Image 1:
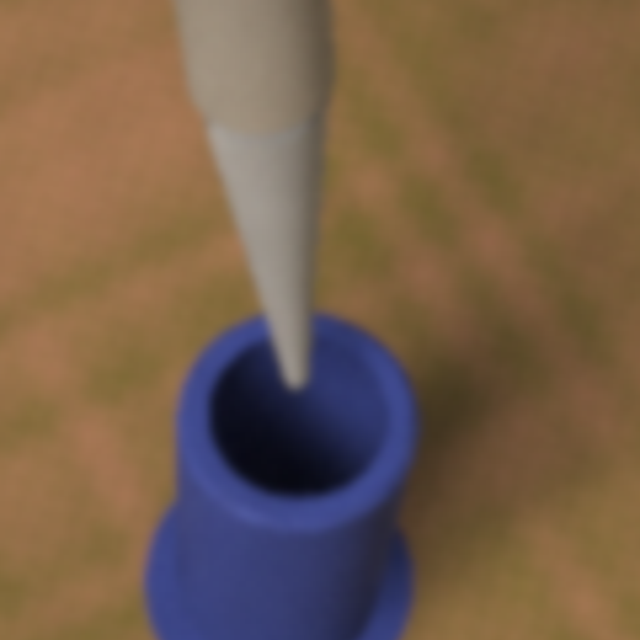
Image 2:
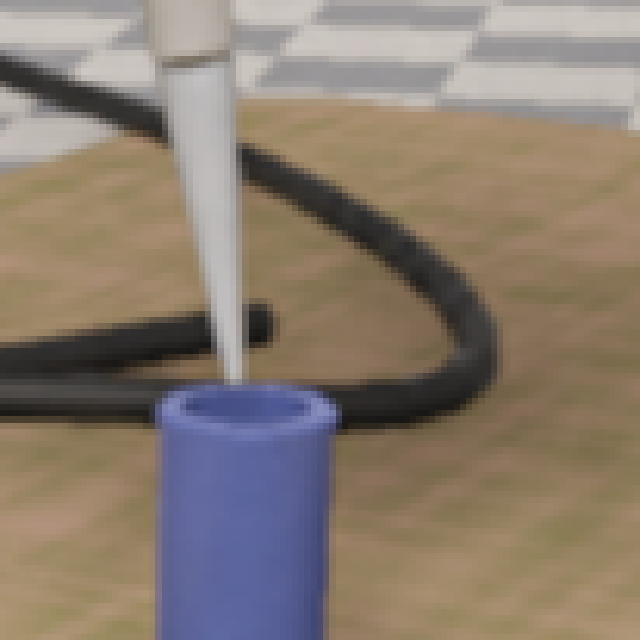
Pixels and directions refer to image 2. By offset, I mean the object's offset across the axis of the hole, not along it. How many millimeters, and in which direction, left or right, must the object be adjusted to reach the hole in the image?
0.9 mm, right
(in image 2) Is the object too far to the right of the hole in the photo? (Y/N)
N
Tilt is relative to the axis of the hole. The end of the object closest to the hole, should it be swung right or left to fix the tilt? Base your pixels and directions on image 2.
It should be swung left.
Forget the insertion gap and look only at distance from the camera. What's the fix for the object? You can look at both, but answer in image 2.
Move it toward the camera.
